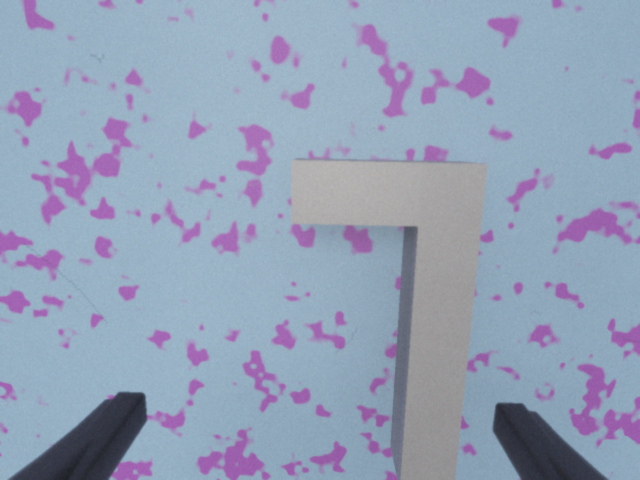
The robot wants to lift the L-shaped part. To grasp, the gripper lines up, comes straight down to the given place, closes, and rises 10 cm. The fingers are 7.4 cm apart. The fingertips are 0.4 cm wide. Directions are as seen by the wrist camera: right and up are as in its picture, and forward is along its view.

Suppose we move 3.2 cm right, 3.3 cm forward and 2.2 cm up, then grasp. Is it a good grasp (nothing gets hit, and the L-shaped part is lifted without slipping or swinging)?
Yes.
